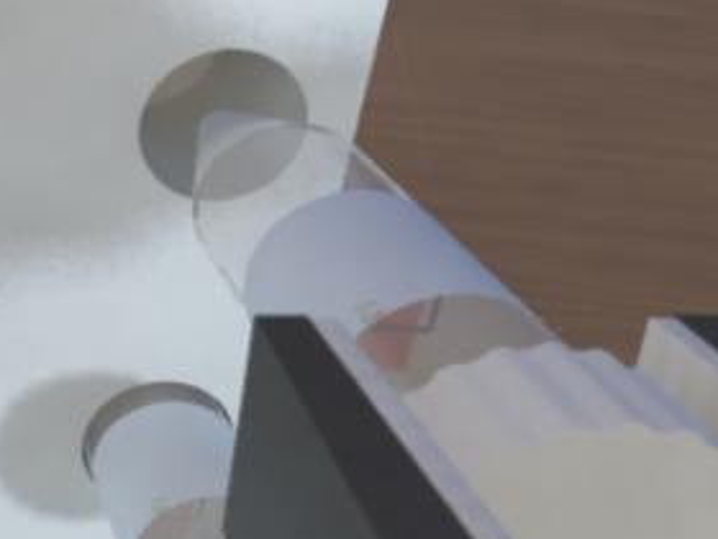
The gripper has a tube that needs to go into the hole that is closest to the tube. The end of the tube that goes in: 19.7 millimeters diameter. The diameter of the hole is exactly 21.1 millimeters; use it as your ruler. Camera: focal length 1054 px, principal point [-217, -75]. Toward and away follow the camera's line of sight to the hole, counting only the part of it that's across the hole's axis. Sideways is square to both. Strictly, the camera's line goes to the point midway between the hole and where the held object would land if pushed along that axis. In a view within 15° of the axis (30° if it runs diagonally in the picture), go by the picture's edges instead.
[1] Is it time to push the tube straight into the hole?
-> Yes. It's lined up and straight, so slide it straight in.
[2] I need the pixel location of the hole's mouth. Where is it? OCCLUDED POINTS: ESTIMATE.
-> [223, 126]
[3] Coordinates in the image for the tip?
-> [218, 127]
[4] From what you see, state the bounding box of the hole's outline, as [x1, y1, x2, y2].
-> [138, 49, 307, 201]
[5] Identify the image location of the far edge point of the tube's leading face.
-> [230, 140]
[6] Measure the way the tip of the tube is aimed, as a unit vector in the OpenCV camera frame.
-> [0.00, -0.29, 0.96]
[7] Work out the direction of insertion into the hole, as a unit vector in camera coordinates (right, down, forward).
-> [0.00, -0.29, 0.96]
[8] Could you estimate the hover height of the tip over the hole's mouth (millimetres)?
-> 0
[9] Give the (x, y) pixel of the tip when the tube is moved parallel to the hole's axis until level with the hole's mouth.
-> [218, 126]
